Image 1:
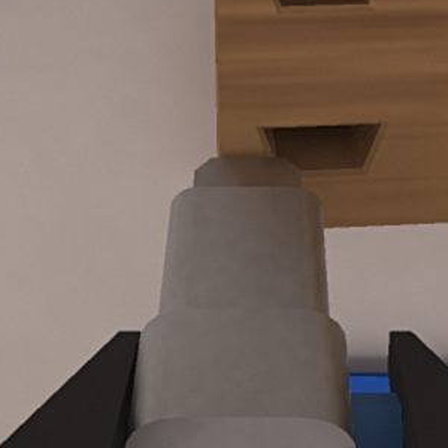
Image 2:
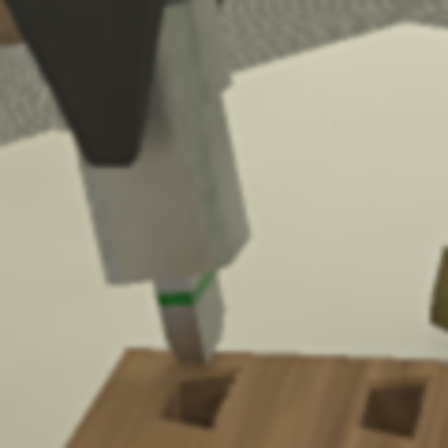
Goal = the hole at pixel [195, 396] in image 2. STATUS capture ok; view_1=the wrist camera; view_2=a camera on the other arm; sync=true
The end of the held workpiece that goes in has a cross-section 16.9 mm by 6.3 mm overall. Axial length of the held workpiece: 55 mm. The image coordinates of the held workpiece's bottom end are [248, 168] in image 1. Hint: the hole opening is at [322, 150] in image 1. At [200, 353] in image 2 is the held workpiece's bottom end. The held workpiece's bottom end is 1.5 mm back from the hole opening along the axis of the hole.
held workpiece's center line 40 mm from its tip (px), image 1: [243, 373]
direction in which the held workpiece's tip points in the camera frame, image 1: [0.00, -0.52, 0.85]
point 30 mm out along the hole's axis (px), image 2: [183, 207]
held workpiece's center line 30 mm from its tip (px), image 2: [160, 168]
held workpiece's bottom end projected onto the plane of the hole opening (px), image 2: [200, 362]
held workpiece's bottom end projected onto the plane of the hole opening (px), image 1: [247, 163]
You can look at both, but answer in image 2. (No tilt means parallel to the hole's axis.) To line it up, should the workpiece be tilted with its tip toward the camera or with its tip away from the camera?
Tilt it 7° with its tip away from the camera.
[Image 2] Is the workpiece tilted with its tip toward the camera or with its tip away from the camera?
It's tilted 7° with its tip toward the camera.
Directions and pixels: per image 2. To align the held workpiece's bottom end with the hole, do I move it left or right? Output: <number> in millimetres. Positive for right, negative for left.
-1
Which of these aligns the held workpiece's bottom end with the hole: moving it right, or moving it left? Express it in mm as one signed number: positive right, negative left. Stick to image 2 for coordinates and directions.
-1
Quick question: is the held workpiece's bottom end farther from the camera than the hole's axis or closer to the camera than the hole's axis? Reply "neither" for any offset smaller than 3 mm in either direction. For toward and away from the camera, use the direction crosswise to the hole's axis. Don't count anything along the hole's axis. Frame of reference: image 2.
farther
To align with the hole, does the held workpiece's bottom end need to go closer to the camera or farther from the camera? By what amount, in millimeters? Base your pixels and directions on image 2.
closer, 12 mm
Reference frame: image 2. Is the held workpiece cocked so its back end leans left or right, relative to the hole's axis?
left
